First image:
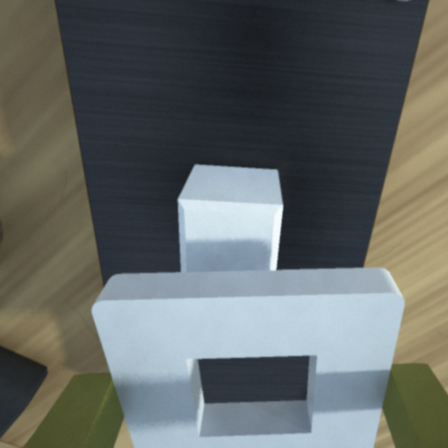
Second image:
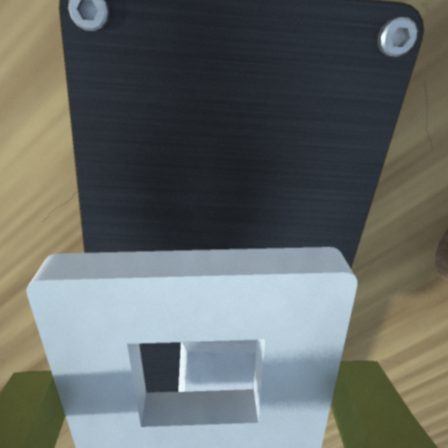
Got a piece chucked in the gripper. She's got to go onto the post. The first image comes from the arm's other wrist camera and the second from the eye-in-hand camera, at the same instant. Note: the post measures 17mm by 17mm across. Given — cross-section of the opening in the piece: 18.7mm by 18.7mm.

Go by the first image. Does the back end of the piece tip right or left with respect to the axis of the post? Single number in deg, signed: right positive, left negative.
0.0
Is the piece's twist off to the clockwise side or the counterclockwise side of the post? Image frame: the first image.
counterclockwise
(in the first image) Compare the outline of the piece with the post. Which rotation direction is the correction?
Clockwise
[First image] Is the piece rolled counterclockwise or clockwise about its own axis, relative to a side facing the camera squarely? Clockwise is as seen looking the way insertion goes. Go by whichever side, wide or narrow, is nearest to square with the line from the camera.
counterclockwise
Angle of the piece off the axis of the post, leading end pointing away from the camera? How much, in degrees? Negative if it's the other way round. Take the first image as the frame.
0.1
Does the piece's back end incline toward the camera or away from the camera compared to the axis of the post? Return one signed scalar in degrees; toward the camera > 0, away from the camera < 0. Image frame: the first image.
0.1
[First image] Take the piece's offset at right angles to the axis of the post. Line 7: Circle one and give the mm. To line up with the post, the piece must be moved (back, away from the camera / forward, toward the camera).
Forward, toward the camera, 17.6 mm
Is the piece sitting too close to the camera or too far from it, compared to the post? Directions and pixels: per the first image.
Too far
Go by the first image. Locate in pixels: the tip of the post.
(228, 250)
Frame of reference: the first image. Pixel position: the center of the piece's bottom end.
(254, 366)
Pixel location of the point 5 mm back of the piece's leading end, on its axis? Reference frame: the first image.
(253, 395)
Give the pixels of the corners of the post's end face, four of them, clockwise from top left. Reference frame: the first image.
(184, 209), (275, 214), (268, 285), (186, 282)
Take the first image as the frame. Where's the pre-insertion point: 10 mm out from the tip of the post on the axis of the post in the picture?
(223, 289)
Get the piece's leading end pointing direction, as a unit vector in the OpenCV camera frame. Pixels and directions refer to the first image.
[-0.03, -0.43, 0.90]
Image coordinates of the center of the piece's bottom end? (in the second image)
(198, 353)
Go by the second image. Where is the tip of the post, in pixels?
(220, 377)
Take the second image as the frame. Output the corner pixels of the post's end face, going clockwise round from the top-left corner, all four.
(186, 351), (259, 353), (250, 400), (184, 398)
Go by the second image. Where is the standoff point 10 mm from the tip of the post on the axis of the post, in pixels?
(222, 427)
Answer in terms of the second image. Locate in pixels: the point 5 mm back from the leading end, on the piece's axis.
(198, 382)
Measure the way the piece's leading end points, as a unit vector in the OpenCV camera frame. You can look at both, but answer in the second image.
[-0.03, -0.44, 0.90]
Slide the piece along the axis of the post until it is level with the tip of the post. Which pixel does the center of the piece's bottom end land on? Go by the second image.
(199, 313)
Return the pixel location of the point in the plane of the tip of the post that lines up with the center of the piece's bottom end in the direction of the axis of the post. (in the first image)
(254, 326)
